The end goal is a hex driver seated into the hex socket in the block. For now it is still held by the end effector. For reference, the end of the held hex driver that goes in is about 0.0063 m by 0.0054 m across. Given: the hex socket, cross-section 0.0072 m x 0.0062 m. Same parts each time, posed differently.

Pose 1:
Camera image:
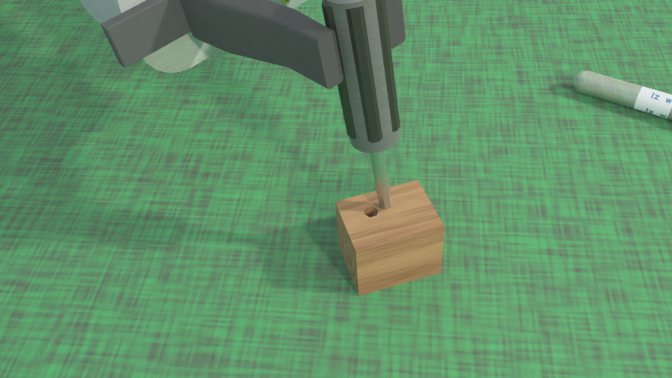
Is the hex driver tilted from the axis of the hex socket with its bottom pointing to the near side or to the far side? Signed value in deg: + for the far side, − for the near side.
2

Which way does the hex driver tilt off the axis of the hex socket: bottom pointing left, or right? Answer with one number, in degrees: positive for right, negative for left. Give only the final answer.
5

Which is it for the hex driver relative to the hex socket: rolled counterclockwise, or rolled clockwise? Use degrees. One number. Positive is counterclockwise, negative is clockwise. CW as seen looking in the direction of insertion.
10

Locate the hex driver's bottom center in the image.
(385, 205)

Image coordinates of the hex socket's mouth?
(371, 211)

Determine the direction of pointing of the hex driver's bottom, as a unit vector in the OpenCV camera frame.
[0.16, 0.67, 0.73]

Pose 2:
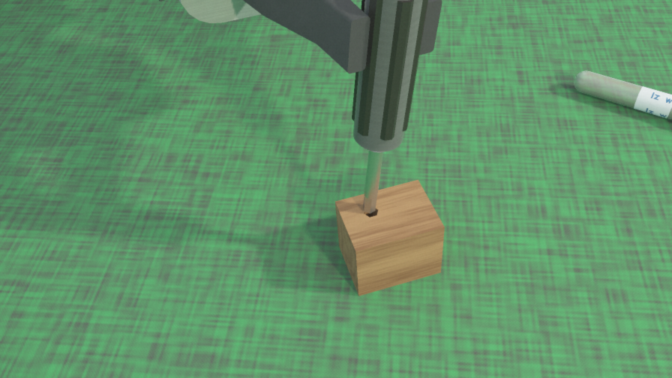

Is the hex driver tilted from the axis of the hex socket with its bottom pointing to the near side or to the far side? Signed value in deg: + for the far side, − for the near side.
-1

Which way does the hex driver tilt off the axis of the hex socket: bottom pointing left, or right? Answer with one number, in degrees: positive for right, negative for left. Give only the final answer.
-6

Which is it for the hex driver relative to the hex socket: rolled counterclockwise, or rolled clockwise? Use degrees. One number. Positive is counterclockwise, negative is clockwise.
20

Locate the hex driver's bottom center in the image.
(368, 209)

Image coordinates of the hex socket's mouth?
(371, 211)

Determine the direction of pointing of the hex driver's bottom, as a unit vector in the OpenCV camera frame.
[-0.05, 0.71, 0.70]

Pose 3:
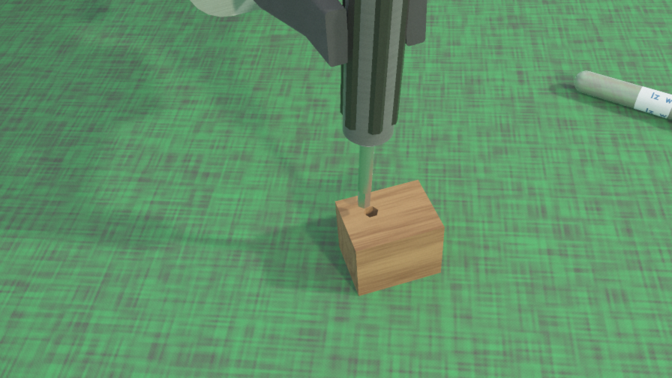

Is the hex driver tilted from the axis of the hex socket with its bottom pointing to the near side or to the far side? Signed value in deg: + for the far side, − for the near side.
0

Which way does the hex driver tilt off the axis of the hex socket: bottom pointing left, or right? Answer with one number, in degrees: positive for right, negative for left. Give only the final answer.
-4

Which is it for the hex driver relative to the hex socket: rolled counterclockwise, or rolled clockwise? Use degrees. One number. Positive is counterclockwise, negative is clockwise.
18

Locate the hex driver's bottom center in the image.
(363, 204)

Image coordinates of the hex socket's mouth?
(371, 211)

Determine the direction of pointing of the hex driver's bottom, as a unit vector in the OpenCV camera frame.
[-0.01, 0.70, 0.71]

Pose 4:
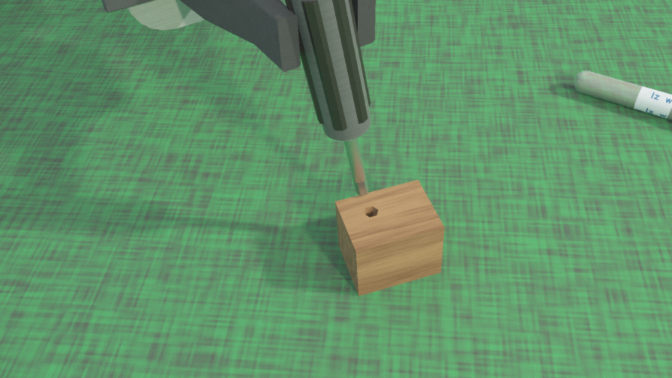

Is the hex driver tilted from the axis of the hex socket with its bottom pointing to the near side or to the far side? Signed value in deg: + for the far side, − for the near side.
2

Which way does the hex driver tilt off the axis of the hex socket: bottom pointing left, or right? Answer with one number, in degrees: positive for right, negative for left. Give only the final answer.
7

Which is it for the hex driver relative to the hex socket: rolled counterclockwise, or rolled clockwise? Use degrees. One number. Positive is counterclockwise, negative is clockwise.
-4

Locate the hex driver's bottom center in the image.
(362, 191)

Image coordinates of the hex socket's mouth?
(371, 211)

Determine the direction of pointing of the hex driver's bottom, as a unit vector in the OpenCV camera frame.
[0.18, 0.66, 0.73]

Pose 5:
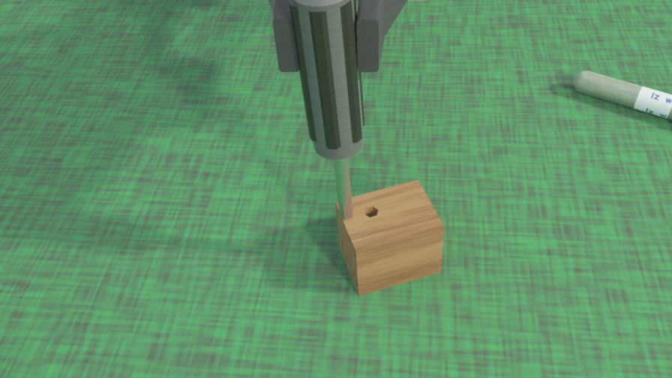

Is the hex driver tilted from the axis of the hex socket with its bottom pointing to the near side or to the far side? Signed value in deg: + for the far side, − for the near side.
0

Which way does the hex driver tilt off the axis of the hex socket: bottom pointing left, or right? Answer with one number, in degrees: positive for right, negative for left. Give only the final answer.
1

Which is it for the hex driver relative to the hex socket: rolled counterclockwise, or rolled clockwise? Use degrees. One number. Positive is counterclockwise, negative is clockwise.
-3

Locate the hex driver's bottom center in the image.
(346, 215)

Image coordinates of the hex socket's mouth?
(371, 211)

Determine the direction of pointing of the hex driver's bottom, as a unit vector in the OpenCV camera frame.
[0.09, 0.70, 0.71]

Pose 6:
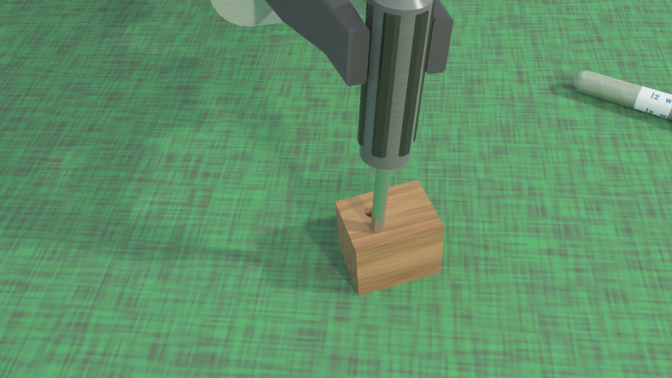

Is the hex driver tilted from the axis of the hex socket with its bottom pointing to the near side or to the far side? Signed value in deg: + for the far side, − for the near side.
-3

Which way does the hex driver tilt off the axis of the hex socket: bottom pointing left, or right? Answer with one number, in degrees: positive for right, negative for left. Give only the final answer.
-5

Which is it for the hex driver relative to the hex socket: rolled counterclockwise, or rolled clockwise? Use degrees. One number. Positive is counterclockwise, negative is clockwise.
-15

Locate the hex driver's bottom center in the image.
(377, 228)

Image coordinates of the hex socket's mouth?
(371, 211)

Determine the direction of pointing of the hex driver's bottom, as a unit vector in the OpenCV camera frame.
[-0.03, 0.73, 0.69]

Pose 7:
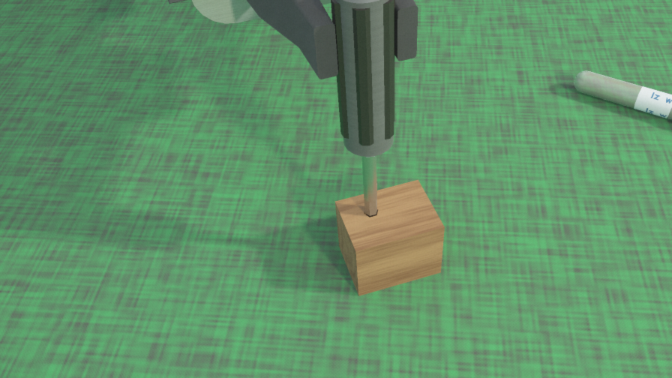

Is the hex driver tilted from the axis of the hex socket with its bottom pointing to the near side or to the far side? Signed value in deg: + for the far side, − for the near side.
0

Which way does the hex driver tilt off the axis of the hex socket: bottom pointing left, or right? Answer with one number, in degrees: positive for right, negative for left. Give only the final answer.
0

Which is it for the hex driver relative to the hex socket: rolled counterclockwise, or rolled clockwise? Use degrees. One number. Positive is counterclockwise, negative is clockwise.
0

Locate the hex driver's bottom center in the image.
(371, 211)

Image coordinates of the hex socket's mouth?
(371, 211)

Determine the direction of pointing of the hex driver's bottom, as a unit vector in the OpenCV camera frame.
[0.06, 0.70, 0.72]

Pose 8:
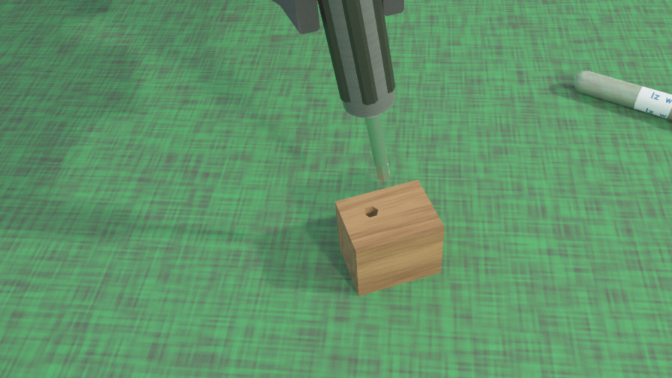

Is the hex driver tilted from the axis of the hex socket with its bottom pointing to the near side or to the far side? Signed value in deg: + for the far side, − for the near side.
1

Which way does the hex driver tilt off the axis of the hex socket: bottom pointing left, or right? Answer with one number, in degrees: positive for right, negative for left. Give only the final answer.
7

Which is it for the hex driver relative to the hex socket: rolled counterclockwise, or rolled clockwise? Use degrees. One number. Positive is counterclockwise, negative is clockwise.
13

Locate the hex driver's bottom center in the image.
(384, 177)

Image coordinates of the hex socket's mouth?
(371, 211)

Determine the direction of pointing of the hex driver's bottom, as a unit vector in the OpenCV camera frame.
[0.19, 0.67, 0.72]
